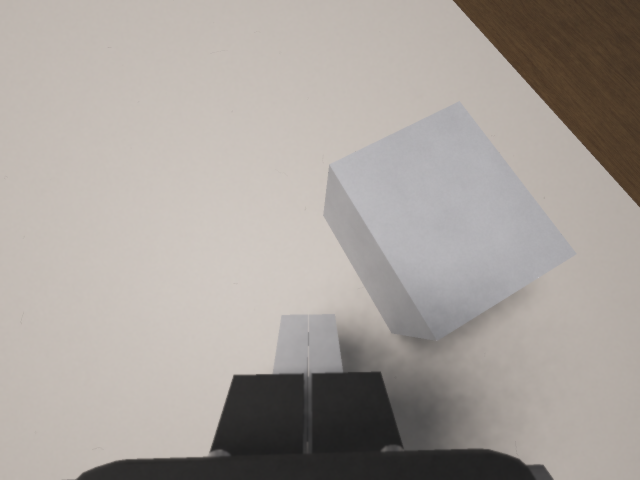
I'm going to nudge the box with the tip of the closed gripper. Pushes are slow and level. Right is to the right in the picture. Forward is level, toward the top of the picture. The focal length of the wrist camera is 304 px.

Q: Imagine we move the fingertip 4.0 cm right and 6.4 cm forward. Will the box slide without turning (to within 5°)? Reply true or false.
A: false

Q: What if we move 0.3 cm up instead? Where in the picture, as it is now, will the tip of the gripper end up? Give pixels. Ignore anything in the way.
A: [308, 323]

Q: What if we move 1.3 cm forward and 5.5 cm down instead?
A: [309, 300]

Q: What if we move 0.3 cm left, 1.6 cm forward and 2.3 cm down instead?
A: [303, 291]

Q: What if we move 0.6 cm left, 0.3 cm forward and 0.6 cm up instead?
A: [294, 317]

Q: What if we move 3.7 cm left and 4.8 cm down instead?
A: [245, 322]

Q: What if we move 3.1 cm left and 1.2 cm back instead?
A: [233, 354]

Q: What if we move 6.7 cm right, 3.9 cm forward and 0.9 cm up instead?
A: [461, 231]
